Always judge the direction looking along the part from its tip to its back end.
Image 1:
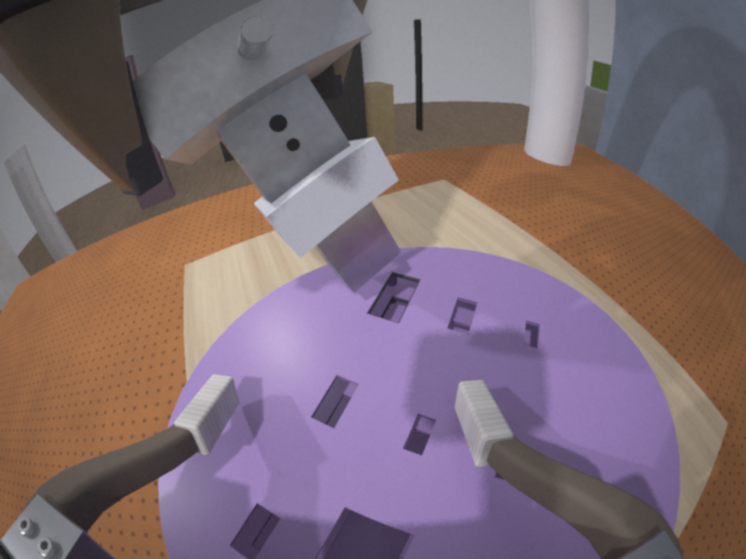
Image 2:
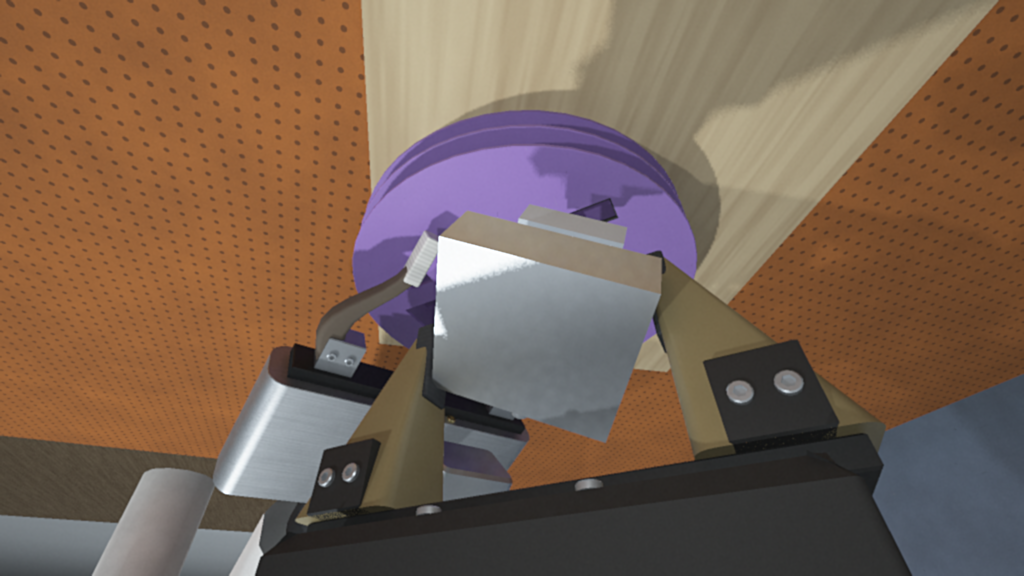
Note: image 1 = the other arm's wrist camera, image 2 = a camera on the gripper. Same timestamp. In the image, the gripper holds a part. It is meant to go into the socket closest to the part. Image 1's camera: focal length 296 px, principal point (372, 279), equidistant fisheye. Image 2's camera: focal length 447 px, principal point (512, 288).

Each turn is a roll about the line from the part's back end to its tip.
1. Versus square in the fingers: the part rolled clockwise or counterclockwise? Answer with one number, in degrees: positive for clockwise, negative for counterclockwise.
-33
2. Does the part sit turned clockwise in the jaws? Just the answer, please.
no
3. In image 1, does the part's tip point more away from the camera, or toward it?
away
